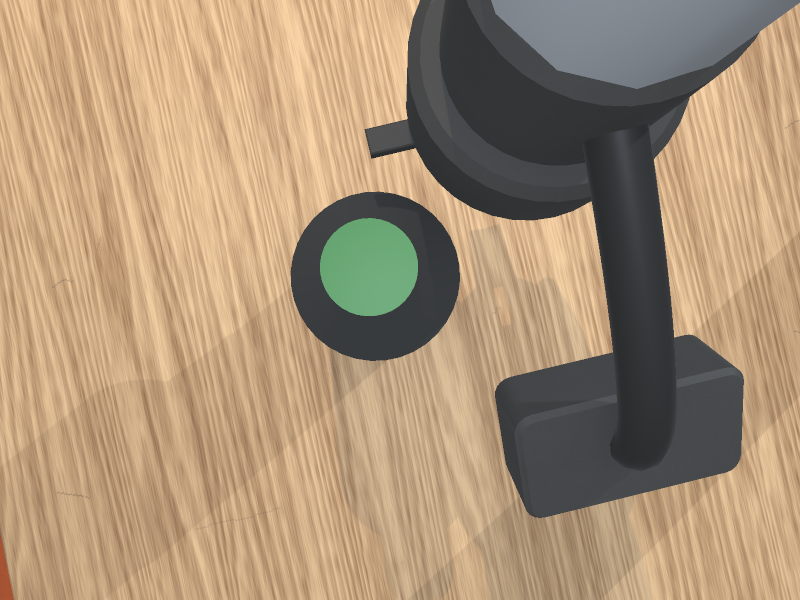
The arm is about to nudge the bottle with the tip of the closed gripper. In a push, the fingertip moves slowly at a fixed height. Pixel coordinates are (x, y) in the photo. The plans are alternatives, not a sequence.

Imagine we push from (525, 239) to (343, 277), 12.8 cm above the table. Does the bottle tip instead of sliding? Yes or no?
Yes

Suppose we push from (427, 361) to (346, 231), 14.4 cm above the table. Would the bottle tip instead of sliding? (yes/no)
yes
